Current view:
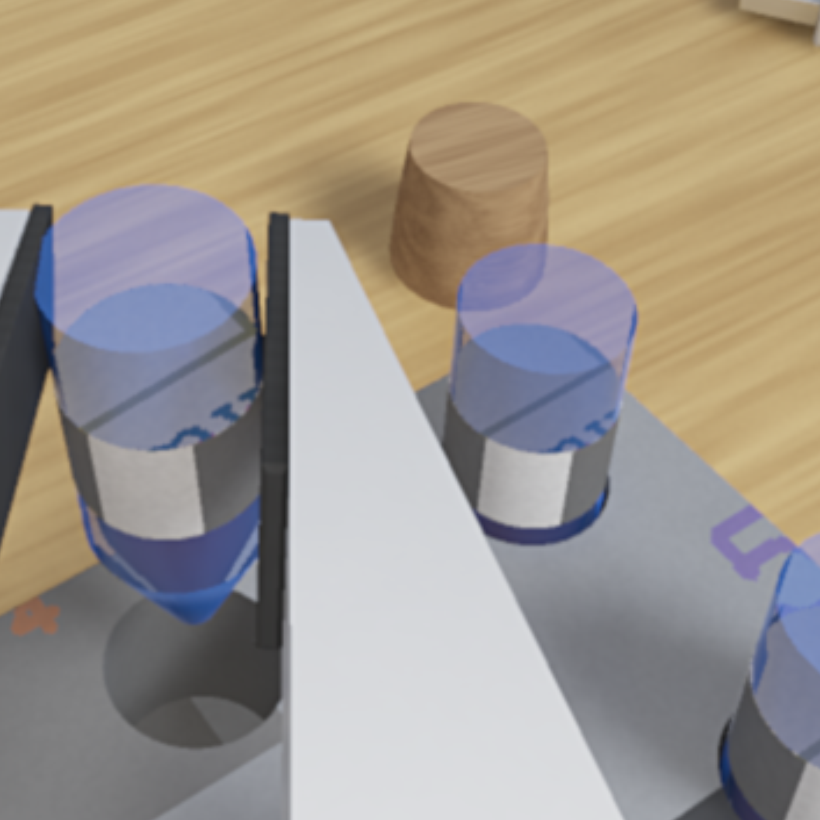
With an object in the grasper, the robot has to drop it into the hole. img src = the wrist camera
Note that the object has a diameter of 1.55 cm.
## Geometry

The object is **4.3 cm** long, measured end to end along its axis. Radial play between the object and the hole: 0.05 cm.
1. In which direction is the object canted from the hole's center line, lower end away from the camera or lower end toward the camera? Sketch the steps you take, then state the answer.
If it were straight, the object would be seen about 34° from end-on
It's seen about 32° from end-on
Its top leans 34 - 32 = 2° toward the camera, so its lower end points away from the camera
So: away
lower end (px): (193, 604)
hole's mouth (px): (196, 662)
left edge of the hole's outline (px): (102, 667)
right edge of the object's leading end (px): (216, 602)
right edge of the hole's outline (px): (289, 658)
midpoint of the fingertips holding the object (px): (159, 280)
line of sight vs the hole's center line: 32°
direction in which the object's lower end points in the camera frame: [0.09, 0.73, 0.68]
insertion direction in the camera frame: [0.04, 0.75, 0.66]
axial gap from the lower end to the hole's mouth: 9.2 mm
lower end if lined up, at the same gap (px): (193, 602)
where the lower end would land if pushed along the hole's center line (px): (196, 664)
